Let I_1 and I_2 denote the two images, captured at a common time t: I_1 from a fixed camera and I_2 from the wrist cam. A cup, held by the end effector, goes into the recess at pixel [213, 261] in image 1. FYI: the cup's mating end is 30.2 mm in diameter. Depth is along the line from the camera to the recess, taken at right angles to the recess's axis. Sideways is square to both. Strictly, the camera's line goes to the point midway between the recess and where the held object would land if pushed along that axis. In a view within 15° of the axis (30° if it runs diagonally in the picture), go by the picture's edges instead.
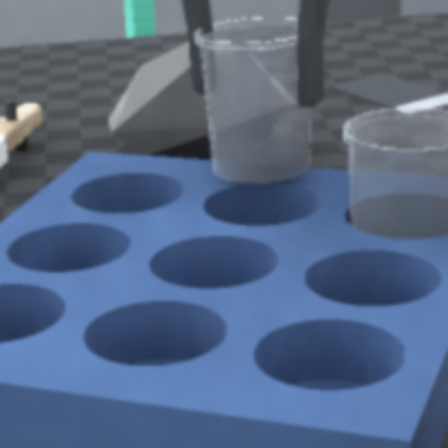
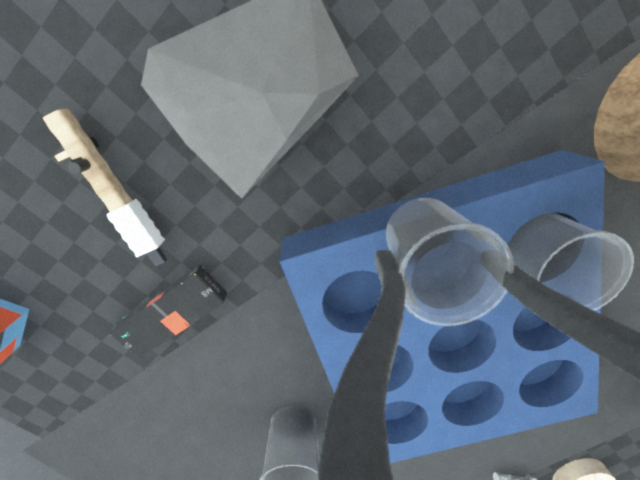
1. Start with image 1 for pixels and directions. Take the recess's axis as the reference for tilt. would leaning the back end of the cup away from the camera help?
no

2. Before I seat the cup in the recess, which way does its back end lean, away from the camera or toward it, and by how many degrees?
Away from the camera, by 2 degrees.

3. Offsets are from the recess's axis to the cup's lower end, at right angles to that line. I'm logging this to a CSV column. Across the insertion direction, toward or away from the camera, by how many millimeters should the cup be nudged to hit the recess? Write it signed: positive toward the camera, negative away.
69.2

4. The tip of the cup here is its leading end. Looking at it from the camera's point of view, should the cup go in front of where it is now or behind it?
front

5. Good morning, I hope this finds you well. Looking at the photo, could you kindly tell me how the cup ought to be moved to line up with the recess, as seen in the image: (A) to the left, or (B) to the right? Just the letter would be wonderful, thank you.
A

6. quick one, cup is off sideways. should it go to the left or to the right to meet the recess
to the left
